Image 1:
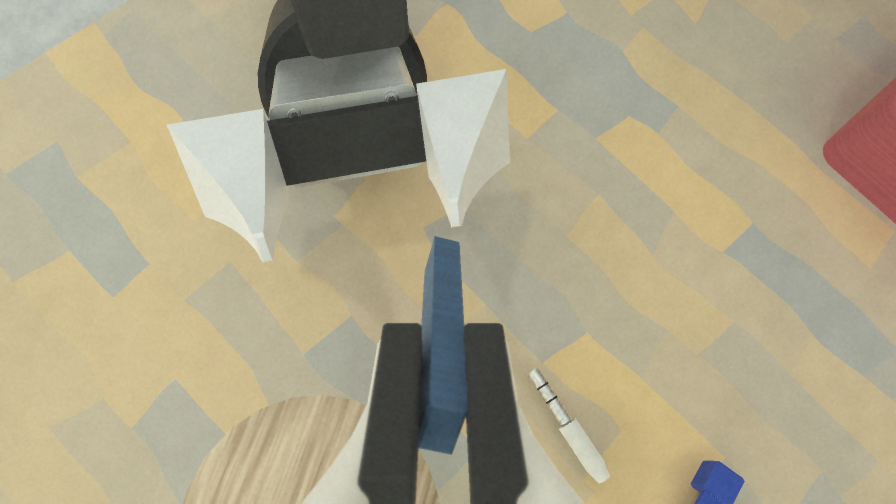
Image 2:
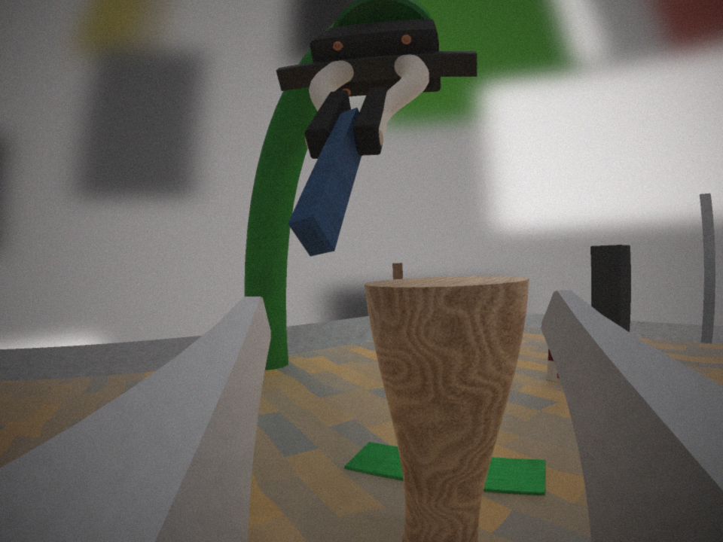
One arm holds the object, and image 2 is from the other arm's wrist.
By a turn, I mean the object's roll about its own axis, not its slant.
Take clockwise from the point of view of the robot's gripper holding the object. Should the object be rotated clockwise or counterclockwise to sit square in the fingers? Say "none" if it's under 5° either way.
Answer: counterclockwise
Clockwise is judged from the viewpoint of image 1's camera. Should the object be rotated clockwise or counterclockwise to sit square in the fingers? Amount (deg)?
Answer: counterclockwise, 14.9°
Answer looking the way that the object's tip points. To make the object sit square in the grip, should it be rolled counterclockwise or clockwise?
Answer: counterclockwise
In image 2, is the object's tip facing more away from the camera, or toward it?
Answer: toward
